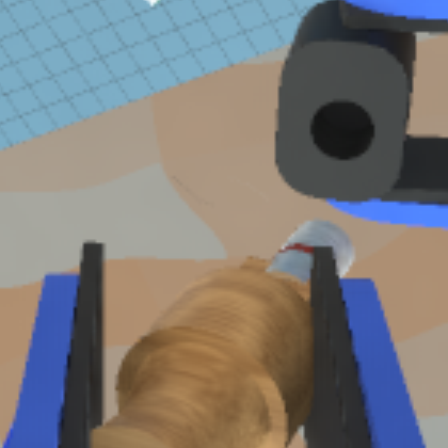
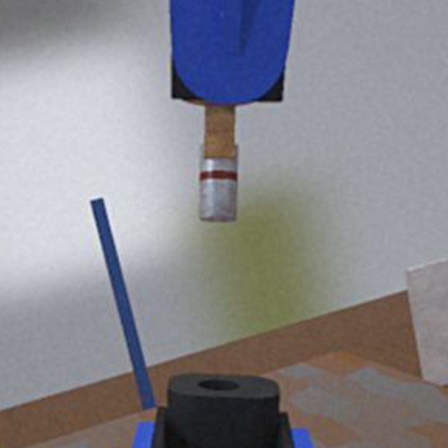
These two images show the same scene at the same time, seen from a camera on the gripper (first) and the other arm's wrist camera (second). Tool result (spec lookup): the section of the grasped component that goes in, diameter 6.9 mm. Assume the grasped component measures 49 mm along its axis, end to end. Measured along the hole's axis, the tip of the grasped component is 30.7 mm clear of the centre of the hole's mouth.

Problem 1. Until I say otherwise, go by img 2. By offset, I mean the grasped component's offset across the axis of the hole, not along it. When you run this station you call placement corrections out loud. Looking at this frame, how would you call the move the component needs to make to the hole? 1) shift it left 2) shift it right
2

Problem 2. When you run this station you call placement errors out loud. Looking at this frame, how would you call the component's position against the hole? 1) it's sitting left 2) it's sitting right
1

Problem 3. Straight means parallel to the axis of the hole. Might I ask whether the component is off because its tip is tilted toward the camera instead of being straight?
Yes

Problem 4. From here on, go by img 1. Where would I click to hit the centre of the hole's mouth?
(342, 130)

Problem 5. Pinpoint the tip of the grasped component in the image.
(323, 248)

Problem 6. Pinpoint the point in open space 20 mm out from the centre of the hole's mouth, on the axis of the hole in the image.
(325, 194)

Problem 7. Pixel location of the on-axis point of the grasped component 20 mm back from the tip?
(257, 334)

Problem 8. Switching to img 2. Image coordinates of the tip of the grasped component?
(217, 219)

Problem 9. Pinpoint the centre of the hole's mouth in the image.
(218, 385)

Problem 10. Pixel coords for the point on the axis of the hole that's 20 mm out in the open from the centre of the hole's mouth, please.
(223, 278)

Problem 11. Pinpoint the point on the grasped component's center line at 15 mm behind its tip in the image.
(219, 135)

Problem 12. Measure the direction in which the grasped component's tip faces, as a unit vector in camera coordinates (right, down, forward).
[-0.02, 1.00, 0.00]

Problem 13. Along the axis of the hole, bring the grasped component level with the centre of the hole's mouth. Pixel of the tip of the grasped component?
(210, 386)

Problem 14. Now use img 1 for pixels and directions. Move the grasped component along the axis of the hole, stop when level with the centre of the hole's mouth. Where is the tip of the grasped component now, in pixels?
(349, 142)
